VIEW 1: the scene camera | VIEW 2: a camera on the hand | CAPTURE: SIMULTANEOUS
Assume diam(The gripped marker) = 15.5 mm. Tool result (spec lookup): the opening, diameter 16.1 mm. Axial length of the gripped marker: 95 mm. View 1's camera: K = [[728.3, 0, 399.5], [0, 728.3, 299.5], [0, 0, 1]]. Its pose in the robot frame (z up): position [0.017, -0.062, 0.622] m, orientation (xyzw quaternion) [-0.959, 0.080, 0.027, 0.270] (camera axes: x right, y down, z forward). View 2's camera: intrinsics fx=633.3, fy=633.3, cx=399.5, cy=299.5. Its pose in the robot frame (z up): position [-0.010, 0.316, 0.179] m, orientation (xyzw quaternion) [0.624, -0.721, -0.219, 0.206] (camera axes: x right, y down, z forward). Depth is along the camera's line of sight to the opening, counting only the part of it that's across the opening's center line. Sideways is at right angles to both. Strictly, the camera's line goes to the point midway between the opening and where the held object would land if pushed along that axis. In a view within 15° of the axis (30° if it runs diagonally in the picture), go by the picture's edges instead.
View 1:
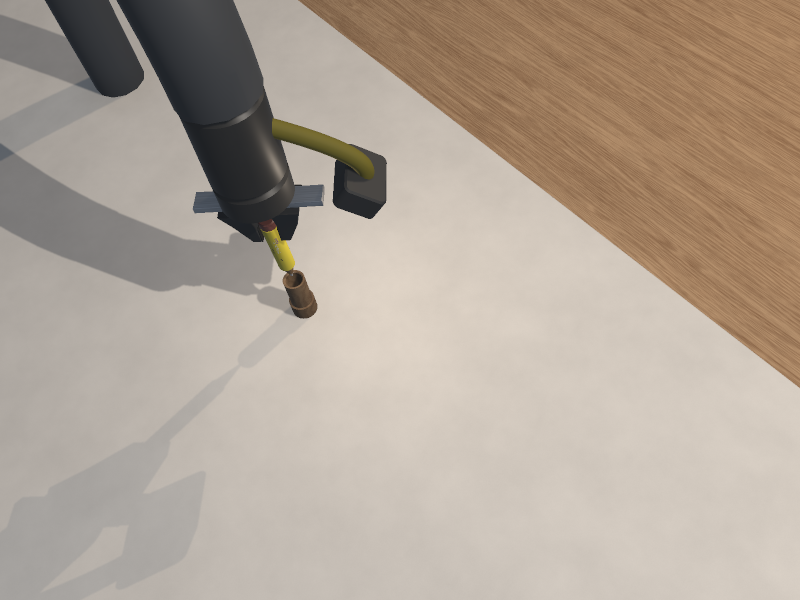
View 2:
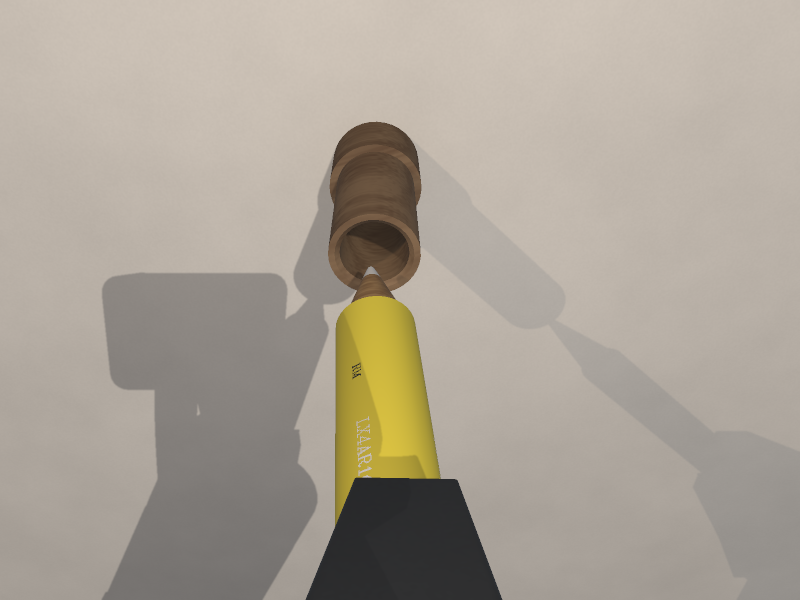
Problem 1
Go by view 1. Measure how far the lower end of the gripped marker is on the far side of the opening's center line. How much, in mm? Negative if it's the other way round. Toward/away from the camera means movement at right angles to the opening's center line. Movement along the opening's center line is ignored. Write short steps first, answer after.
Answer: View 1: leading end at [292, 275], opening at [293, 279]
View 2: leading end at [370, 269], opening at [374, 255]
Let g be the gap along the axis, d the offset away from view 1's camera, and s the offset to the right in view 1
s ≈ 0.1 mm
In view 1 it looks 4.0 mm out along the axis: 0.58 g + 0.82 d = 4.0
In view 2 it looks -0.8 mm across the axis (right is positive): -0.91 d - 0.42 s = -0.8
Solving: g = 5.7 mm, d = 0.8 mm
So: 0.8
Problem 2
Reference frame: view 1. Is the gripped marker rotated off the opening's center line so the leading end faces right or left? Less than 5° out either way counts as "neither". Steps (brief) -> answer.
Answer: Leading end at [292, 275]
50 mm back along its center line: [279, 247]
If it were straight, that would be at [279, 244]
The difference has a component of 1.5 px left
At about 1.14 px/mm, that's 1.5 / 1.14 = 1.3 mm
Its rear end leans asin(1.3 / 50) = 1° that way, so its leading end points right
So: neither
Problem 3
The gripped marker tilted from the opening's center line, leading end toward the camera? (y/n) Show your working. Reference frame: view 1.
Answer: Leading end at [292, 275]
50 mm back along its center line: [279, 247]
If it were straight, that would be at [279, 244]
The difference has a component of 2.3 px toward the camera
At about 0.9 px/mm, that's 2.3 / 0.9 = 2.6 mm
Its rear end leans asin(2.6 / 50) = 3° that way, so its leading end points away from the camera
So: no
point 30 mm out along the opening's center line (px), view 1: [286, 261]
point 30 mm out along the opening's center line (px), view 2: [373, 336]
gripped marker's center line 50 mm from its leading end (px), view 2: [384, 439]
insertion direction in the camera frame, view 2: [-0.02, -0.57, 0.82]
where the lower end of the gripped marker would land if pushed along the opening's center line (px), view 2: [371, 256]
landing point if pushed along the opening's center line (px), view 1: [293, 278]
